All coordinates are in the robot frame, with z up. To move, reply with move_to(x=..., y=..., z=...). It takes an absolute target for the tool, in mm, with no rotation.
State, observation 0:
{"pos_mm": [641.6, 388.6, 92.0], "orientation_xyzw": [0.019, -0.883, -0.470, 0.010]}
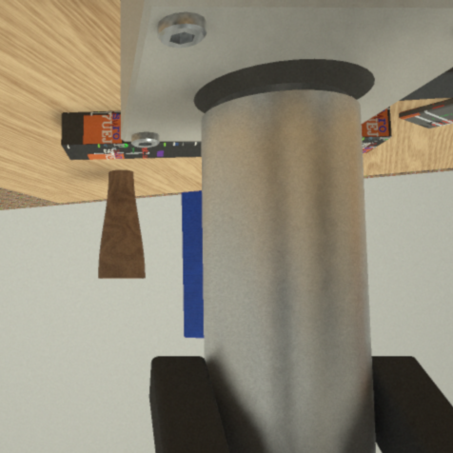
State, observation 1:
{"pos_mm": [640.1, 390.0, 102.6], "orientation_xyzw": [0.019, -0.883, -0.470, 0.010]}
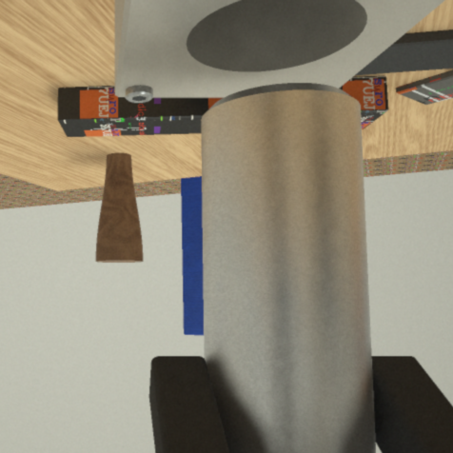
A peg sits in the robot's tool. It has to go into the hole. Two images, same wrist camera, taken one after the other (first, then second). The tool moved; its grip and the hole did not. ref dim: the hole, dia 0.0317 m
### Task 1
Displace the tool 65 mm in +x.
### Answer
move_to(x=705.1, y=390.0, z=102.6)

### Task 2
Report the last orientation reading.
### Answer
[0.019, -0.883, -0.470, 0.010]

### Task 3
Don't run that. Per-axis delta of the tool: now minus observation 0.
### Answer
[-1.5, 1.4, 10.6]
